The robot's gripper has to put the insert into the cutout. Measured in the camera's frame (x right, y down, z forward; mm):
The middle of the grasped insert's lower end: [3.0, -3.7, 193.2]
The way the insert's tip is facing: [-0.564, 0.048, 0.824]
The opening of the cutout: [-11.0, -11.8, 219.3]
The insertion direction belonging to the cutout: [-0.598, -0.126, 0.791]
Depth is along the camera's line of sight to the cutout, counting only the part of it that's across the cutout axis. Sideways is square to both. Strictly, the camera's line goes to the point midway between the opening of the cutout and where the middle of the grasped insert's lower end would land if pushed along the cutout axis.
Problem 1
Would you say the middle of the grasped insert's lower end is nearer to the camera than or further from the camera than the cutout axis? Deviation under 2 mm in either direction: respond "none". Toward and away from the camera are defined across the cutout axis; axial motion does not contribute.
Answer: Nearer
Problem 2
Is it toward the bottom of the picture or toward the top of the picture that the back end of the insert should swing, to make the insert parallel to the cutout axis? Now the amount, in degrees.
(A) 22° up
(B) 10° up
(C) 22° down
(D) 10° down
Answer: D
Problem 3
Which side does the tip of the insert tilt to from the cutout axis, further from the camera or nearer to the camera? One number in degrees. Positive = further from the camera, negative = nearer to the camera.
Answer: 4
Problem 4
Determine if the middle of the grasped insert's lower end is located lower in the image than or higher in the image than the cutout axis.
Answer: Lower
